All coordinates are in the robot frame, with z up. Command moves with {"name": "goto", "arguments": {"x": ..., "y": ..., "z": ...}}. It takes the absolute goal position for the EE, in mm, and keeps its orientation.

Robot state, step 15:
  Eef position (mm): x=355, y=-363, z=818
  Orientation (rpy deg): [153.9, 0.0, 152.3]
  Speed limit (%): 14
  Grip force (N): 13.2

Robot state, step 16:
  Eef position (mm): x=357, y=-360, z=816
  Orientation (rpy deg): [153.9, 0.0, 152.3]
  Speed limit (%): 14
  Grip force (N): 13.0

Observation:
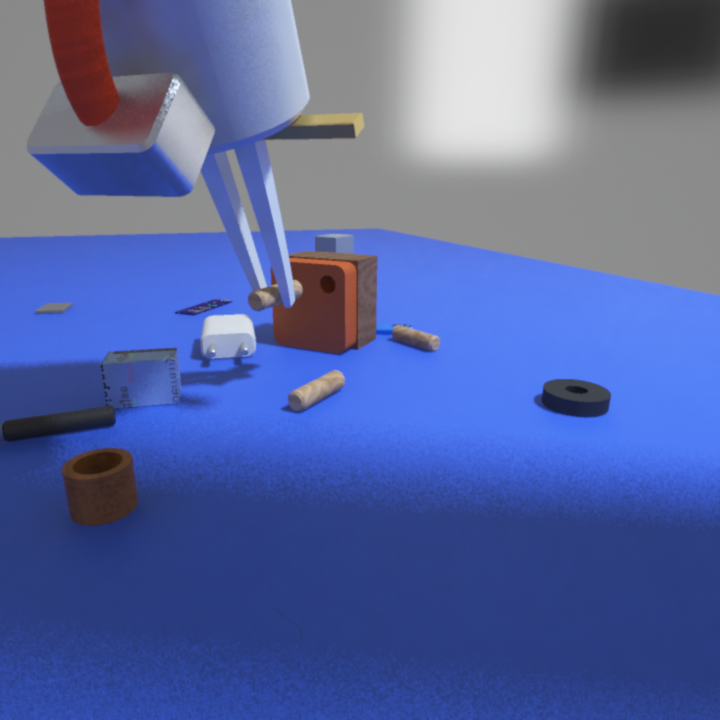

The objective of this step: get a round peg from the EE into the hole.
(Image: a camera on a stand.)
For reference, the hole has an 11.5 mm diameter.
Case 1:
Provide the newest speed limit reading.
14%
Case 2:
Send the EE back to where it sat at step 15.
{"name": "goto", "arguments": {"x": 355, "y": -363, "z": 818}}
